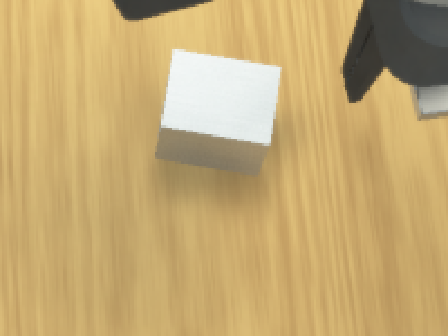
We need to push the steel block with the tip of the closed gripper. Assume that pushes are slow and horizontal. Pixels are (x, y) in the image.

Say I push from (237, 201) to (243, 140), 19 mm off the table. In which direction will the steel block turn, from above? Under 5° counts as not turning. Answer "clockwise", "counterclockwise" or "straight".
counterclockwise
